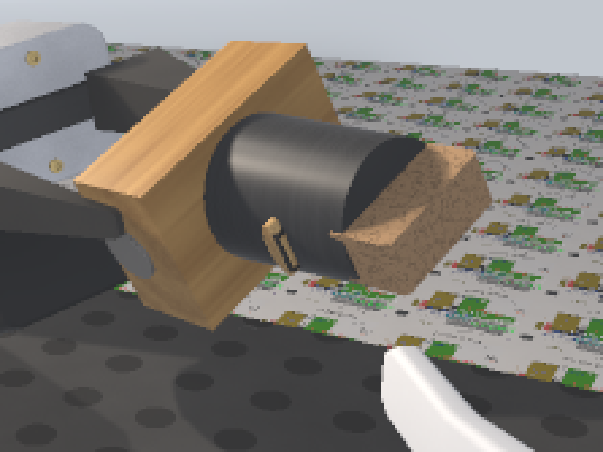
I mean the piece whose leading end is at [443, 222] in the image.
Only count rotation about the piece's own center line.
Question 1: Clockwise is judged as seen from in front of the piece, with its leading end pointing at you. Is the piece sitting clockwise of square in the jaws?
No
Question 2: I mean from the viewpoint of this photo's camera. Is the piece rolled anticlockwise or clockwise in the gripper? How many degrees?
19.1° anticlockwise
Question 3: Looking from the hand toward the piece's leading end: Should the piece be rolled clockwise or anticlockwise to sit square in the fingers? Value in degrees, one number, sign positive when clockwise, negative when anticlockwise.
-19.1
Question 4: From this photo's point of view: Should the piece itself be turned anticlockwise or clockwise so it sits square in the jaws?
Clockwise
